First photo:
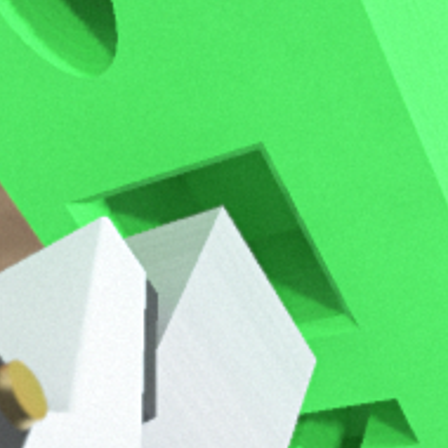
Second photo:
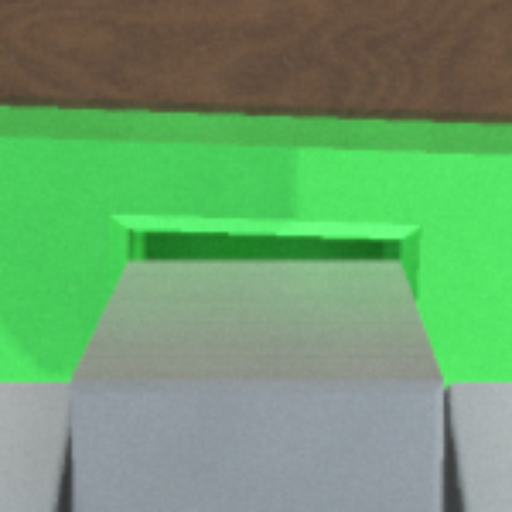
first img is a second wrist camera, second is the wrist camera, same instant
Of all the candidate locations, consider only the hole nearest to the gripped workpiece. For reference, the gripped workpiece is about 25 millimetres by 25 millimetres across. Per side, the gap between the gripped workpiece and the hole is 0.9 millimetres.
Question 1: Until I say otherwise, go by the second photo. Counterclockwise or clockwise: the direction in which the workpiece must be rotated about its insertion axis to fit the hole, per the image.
clockwise
